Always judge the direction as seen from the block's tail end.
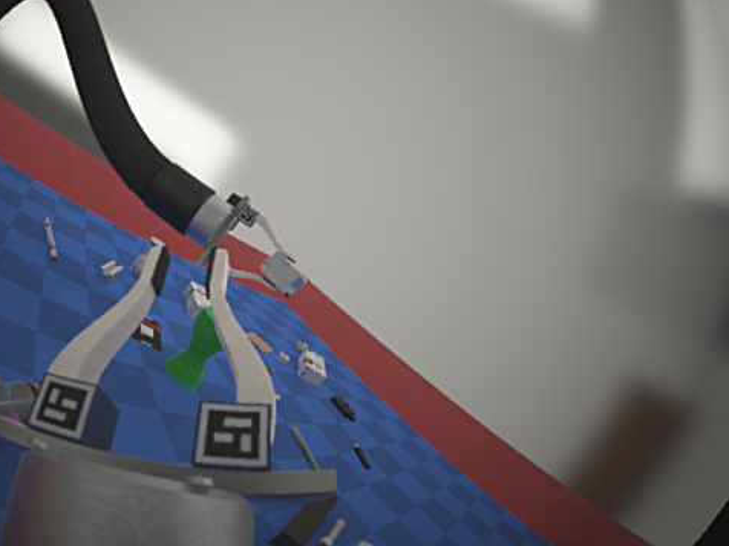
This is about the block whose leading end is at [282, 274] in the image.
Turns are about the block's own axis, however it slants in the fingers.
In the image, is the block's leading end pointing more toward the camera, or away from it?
Toward
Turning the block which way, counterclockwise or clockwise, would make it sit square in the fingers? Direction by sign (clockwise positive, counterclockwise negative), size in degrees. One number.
12.9
